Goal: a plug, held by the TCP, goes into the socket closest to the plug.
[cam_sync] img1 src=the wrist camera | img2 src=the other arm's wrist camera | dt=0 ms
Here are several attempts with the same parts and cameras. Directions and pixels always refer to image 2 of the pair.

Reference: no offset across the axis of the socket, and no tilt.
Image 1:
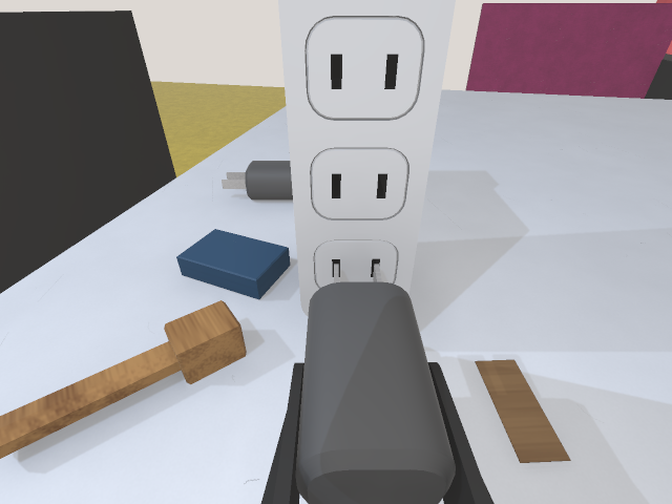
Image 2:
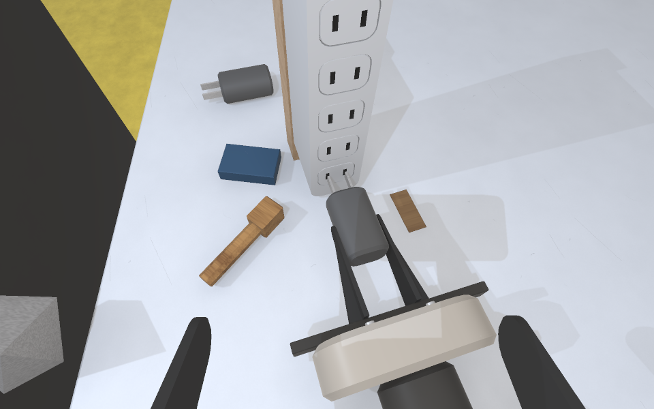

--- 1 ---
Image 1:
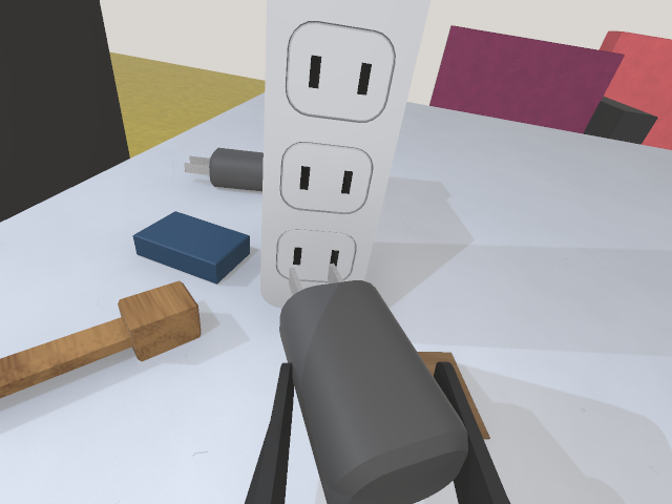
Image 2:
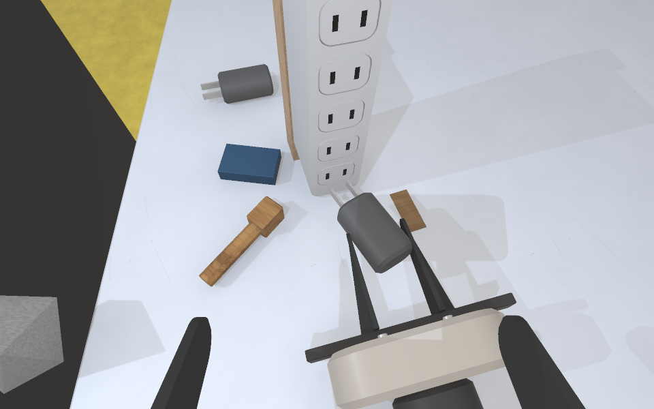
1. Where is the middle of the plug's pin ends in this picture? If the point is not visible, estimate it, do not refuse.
(338, 186)

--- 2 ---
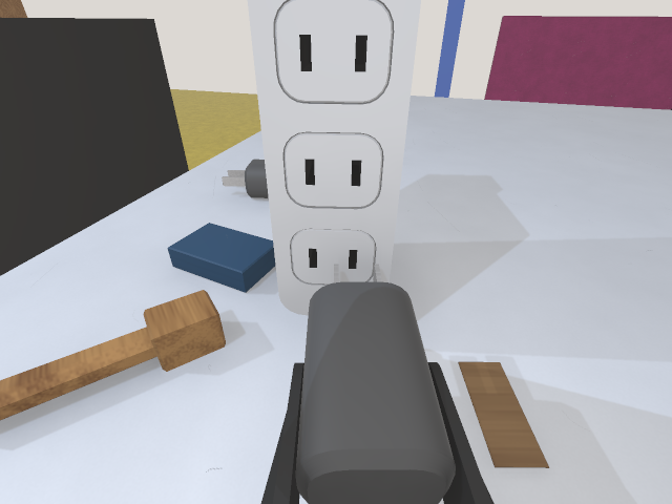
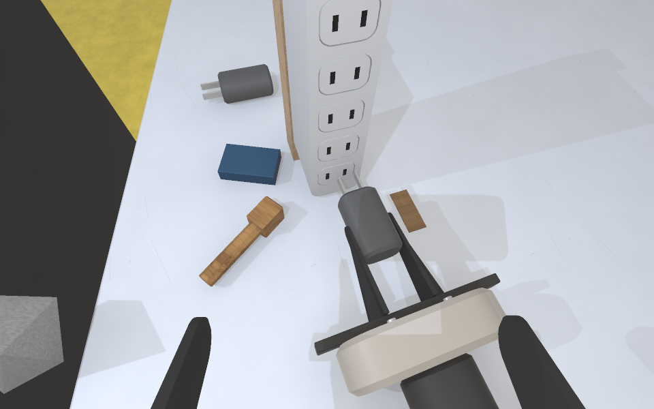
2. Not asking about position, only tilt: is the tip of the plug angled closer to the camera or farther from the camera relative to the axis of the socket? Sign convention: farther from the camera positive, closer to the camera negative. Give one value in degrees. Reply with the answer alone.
-2
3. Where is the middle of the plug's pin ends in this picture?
(346, 176)
